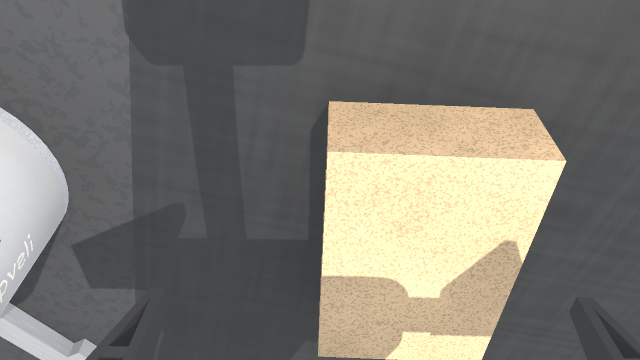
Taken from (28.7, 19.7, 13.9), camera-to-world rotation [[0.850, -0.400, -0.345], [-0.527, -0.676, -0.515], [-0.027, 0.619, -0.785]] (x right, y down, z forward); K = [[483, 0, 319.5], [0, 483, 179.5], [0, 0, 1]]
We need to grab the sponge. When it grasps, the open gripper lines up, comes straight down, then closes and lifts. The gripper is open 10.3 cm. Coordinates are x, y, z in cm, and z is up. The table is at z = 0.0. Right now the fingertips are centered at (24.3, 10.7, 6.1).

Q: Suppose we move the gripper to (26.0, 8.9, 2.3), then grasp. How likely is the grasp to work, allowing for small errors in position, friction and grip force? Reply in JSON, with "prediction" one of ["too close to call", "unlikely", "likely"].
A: {"prediction": "likely"}

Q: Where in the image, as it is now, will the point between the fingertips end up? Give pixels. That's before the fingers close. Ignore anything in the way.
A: (436, 218)

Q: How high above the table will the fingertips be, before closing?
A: 2.3 cm
